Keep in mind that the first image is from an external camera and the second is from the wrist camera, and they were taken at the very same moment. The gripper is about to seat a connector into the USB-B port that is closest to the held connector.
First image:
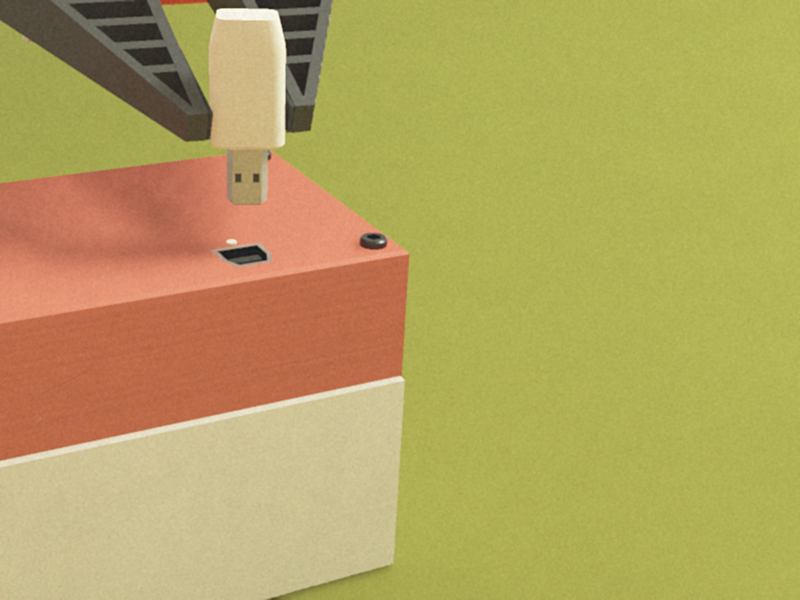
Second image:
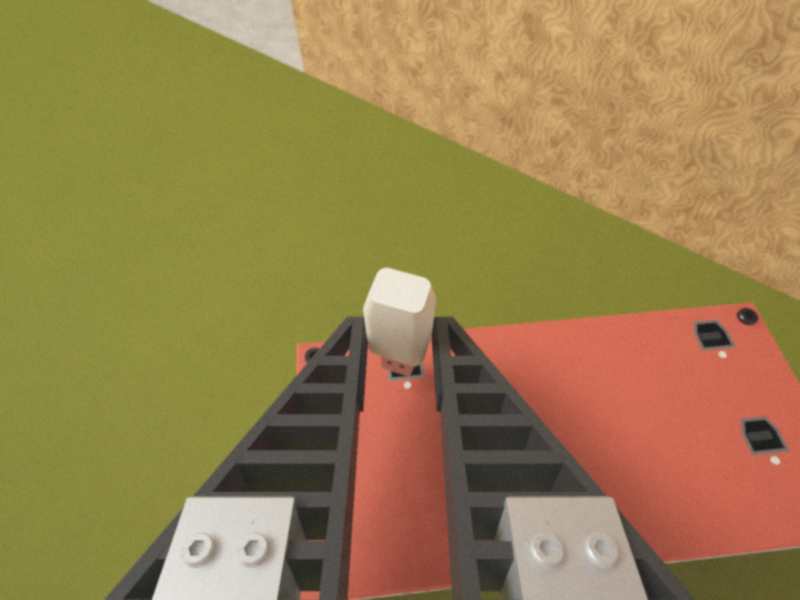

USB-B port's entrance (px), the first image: [245, 255]
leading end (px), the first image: [246, 198]
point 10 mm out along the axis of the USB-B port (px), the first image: [245, 208]
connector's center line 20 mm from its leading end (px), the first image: [247, 101]
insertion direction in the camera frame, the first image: [-0.05, 0.91, 0.42]
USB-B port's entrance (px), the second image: [405, 363]
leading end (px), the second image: [399, 360]
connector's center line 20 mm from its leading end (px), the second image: [399, 327]
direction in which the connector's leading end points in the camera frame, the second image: [0.00, 0.50, 0.86]
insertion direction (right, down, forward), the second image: [0.00, 0.52, 0.85]
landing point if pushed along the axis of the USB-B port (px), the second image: [400, 375]
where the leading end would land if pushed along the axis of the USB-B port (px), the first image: [246, 247]
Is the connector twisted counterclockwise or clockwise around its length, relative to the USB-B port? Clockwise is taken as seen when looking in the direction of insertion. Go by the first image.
clockwise
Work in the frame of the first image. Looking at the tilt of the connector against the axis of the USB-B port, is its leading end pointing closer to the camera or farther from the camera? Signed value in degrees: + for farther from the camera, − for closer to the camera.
-1
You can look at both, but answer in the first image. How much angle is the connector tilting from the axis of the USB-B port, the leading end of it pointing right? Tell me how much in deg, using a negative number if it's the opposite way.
1
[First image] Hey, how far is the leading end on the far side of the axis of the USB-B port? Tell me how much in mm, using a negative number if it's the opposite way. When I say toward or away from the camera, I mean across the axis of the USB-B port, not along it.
4.0
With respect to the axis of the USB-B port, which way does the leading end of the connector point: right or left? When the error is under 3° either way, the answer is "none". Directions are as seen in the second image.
none
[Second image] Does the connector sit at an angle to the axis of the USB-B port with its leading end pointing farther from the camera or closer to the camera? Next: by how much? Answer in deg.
1° farther
